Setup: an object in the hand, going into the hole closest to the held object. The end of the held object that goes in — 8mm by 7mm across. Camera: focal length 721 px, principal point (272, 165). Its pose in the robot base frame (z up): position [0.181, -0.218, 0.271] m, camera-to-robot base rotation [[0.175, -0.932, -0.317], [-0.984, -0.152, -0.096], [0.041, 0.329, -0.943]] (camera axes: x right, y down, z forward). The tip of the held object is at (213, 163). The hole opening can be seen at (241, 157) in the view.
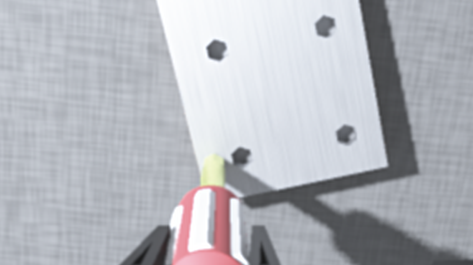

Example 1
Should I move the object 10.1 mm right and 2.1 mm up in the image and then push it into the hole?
No. Tilt the object's rear end 2° left, pivoting on its tip. Turn it 12° counterclockwise, as seen from its rear end. Then make that move, and push it straight in.

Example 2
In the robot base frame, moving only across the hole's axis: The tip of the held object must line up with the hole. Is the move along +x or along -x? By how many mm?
+x, 3.8 mm

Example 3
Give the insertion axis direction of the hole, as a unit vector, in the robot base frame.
[-0.07, -0.03, -1.00]

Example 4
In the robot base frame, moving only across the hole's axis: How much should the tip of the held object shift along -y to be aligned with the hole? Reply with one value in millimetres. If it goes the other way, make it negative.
+9.6

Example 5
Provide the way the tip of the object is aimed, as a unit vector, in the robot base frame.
[-0.05, 0.01, -1.00]
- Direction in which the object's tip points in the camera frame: [-0.06, -0.29, 0.96]
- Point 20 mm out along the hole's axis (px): (240, 172)
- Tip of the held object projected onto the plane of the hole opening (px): (213, 163)
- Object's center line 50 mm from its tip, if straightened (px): (205, 207)
